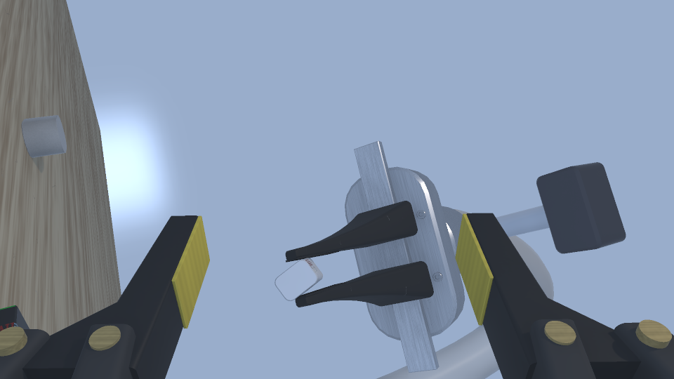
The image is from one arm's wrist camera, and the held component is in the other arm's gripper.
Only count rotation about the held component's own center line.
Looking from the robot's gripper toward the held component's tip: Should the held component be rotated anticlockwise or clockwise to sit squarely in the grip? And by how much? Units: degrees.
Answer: Anticlockwise, 25 deg
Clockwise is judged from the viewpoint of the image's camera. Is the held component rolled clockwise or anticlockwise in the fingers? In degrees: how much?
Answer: Anticlockwise, 25 deg
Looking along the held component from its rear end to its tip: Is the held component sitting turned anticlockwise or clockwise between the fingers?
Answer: Clockwise
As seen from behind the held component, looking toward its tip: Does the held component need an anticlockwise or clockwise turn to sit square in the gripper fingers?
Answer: Anticlockwise
